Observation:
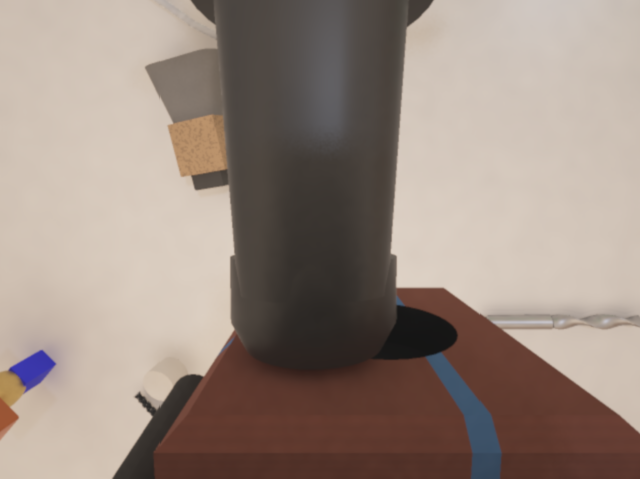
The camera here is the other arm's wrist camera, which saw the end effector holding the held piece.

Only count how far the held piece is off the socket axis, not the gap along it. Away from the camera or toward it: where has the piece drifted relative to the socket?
Toward it

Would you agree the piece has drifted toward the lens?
Yes

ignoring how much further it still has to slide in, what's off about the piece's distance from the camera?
it's too close

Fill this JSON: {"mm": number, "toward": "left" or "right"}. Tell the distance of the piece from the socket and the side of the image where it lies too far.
{"mm": 6.7, "toward": "left"}

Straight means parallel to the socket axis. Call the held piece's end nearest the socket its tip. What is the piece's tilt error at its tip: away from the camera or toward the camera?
The tip is off by 4° toward the camera.

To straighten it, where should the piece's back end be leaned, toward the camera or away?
It should be leaned toward the camera.

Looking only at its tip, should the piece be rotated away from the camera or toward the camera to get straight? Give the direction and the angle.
Away from the camera, 4°
